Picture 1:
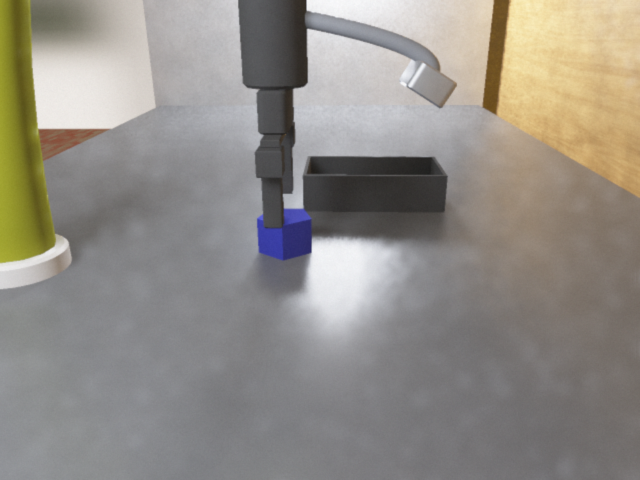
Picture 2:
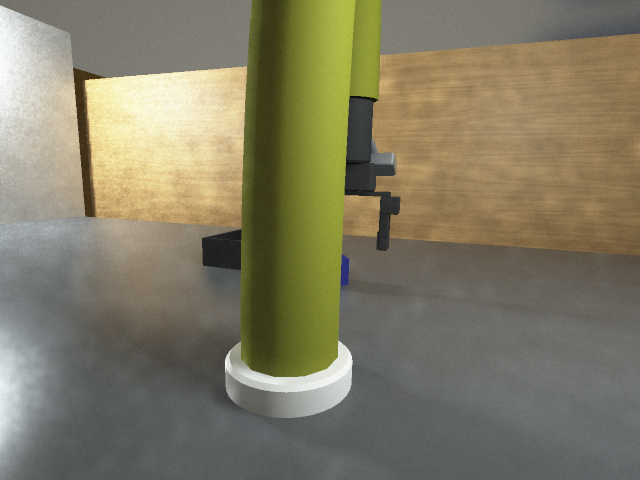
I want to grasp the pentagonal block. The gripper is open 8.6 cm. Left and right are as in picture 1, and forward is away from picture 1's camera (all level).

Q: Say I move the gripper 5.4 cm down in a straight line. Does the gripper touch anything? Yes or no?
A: Yes
